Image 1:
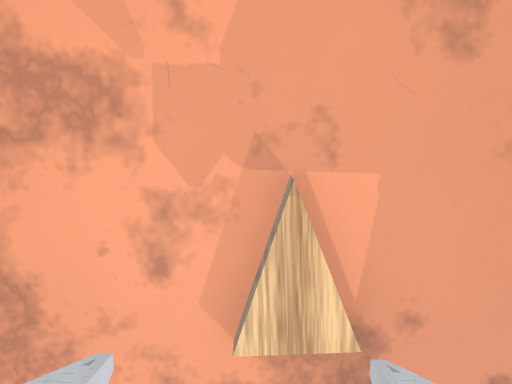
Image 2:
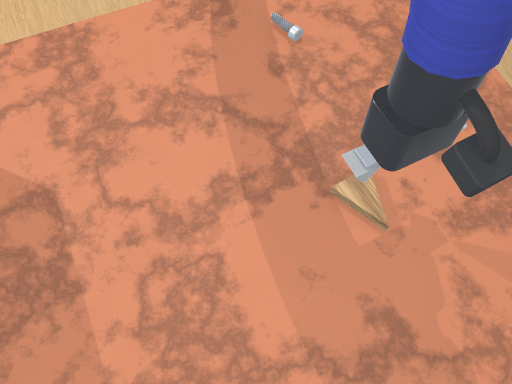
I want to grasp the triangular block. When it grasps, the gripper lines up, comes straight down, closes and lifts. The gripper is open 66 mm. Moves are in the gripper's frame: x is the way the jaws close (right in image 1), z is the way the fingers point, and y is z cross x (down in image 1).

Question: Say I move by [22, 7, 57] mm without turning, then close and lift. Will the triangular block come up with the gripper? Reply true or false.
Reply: true

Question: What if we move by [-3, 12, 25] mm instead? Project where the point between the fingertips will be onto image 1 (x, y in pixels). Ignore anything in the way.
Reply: [234, 351]
